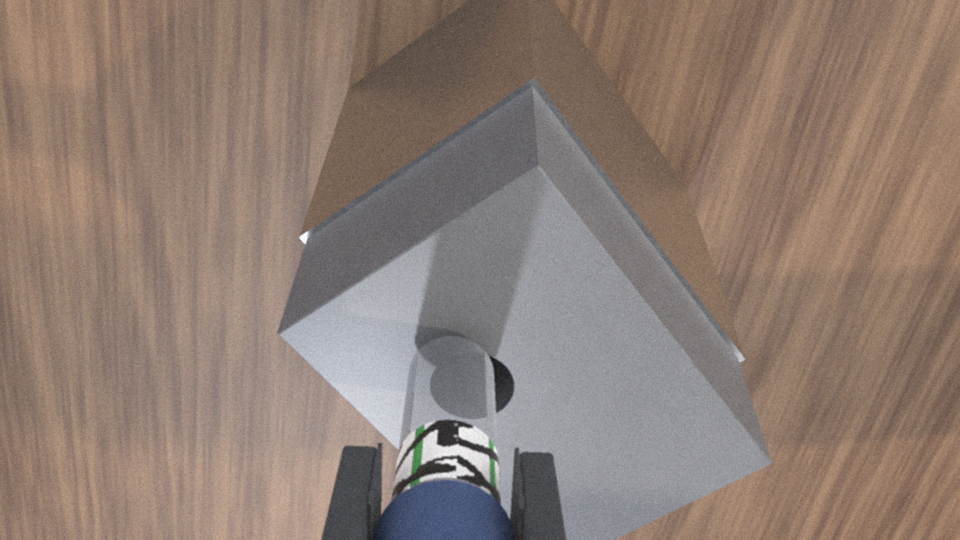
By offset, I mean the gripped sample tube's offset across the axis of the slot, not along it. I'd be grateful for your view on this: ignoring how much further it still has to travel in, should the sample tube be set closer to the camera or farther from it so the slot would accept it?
farther

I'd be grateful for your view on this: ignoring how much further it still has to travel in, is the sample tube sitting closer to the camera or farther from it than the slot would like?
closer

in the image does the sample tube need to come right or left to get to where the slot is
right

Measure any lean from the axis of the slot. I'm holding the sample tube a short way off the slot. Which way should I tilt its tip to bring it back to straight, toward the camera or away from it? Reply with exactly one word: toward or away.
toward

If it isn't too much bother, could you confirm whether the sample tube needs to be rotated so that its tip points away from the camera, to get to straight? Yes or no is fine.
No

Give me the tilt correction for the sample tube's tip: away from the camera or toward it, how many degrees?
Toward the camera, 13.0°
